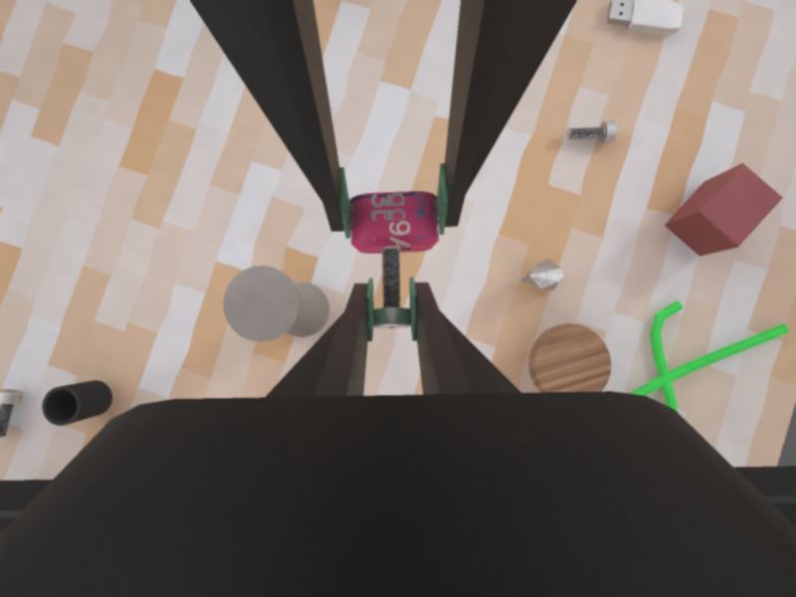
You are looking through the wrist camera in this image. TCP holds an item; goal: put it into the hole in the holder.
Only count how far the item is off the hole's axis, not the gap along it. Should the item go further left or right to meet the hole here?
right
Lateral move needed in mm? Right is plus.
3.6 mm
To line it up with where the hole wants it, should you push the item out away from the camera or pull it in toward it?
Push out
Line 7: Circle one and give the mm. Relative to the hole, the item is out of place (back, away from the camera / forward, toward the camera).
Forward, toward the camera, 8.2 mm
